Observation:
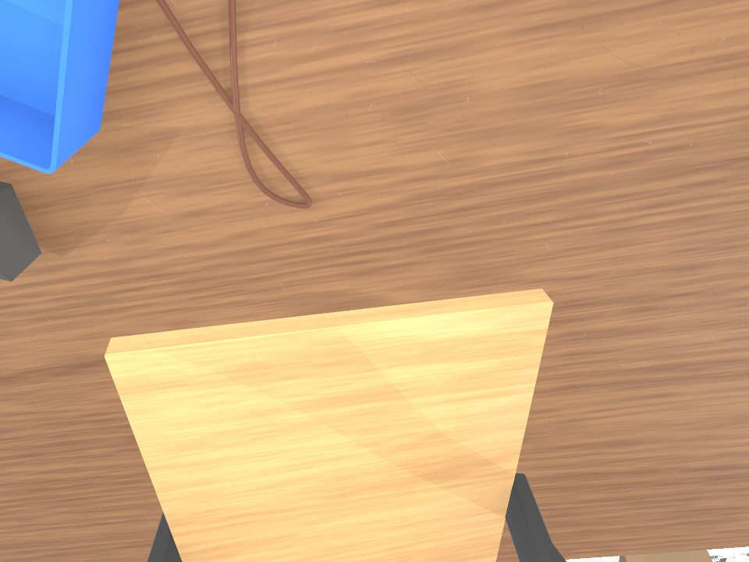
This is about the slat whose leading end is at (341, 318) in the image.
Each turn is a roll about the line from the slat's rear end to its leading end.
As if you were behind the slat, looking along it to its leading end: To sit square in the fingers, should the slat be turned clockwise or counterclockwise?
Counterclockwise
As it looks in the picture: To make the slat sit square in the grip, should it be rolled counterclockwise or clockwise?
Clockwise
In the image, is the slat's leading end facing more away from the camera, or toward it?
Toward
